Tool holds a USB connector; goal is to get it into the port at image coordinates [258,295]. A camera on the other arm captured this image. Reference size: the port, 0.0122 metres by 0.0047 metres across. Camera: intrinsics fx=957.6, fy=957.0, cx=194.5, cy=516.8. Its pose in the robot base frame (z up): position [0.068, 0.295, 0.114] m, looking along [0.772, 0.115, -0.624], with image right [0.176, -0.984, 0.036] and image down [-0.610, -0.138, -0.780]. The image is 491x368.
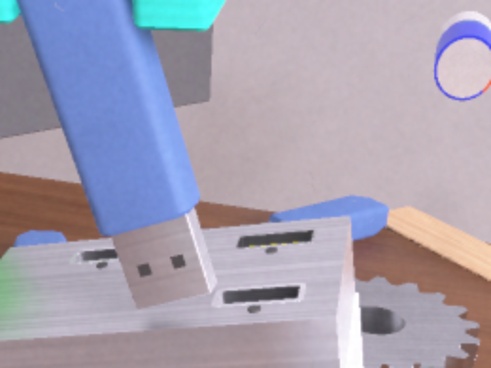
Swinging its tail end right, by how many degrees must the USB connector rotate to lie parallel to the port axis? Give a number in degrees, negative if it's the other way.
8

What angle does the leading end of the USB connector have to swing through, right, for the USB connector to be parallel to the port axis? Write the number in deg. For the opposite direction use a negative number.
-8

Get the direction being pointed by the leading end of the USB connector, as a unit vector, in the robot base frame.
[-0.09, -0.35, -0.93]

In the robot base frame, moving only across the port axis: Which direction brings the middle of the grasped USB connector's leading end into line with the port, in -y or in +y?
-y

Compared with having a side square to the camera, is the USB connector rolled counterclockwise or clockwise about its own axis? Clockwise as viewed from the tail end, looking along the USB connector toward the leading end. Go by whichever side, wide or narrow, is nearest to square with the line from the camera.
Clockwise

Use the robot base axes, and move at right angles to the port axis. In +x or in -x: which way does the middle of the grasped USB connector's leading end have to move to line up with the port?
+x

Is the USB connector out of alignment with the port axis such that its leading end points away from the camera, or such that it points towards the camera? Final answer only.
Towards

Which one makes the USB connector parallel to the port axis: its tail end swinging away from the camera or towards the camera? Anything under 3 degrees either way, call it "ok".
Towards

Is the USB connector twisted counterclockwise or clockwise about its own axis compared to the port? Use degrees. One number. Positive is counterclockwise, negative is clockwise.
-2

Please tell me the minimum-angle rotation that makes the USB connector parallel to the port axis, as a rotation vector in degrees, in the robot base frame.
[9, -5, 1]

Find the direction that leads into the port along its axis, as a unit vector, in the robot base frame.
[0.00, -0.20, -0.98]

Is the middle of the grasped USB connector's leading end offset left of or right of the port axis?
Left

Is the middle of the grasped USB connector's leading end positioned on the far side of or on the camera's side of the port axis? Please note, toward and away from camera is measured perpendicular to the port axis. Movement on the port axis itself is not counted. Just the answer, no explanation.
Camera's side

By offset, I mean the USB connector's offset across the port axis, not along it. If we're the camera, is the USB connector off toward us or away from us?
toward us
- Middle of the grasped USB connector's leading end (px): [177, 297]
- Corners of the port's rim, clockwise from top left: [221, 291], [300, 285], [297, 298], [216, 304]
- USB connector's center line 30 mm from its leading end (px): [108, 87]
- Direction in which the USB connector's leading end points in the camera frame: [0.30, 0.83, 0.47]
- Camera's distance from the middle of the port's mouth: 14.9 cm
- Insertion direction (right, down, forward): [0.16, 0.79, 0.59]
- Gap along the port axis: 3 mm
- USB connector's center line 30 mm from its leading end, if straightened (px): [137, 83]
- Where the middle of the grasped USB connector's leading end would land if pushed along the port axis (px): [180, 314]
